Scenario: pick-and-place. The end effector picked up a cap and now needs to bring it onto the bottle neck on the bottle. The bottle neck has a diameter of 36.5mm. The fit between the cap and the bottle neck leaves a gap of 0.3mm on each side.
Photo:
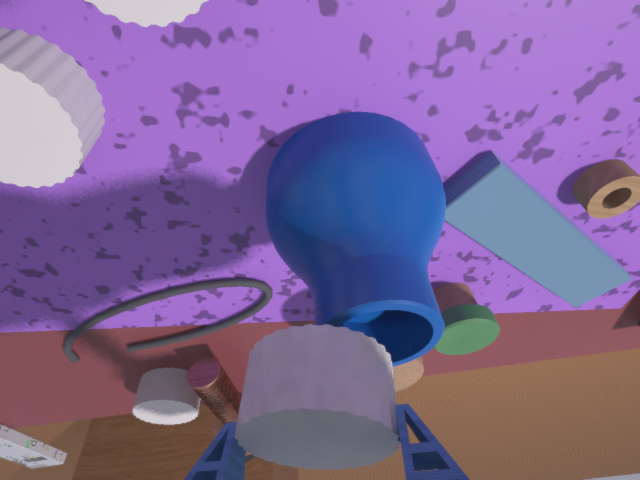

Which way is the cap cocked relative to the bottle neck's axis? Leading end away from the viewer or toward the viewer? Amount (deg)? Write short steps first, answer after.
Leading end at (320, 365)
20 mm back along its center line: (317, 438)
If it were straight, that would be at (325, 439)
The difference has a component of 1.1 px toward the viewer
At about 1.4 px/mm, that's 1.1 / 1.4 = 0.8 mm
Its back end leans asin(0.8 / 20) = 2° that way, so its leading end points away from the viewer
Answer: Away, 2°
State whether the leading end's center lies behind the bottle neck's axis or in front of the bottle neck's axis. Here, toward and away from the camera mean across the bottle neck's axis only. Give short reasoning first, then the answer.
Leading end at (320, 365), bottle neck at (380, 340)
Gap along the axis ≈ 3.0 mm
Pushed straight on, it lands at (319, 355)
Its miss has a component of 7.4 px away from the viewer
Scale that way ≈ 1.74 px/mm
Offset = 7.4 / 1.74 = 4.3 mm
Answer: Behind
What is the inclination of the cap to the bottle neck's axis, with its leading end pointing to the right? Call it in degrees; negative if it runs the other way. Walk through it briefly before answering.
Leading end at (320, 365)
20 mm back along its center line: (317, 438)
If it were straight, that would be at (325, 439)
The difference has a component of 8.2 px to the left
At about 3.97 px/mm, that's 8.2 / 3.97 = 2.1 mm
Its back end leans asin(2.1 / 20) = 6° that way, so its leading end points to the right
Answer: 6
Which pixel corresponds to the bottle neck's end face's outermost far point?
(381, 368)
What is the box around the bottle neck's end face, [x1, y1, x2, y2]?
[319, 304, 442, 369]
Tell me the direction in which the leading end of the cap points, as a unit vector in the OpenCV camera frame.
[0.04, -0.69, 0.73]
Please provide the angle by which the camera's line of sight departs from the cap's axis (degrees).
61°
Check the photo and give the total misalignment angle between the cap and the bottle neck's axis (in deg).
6°
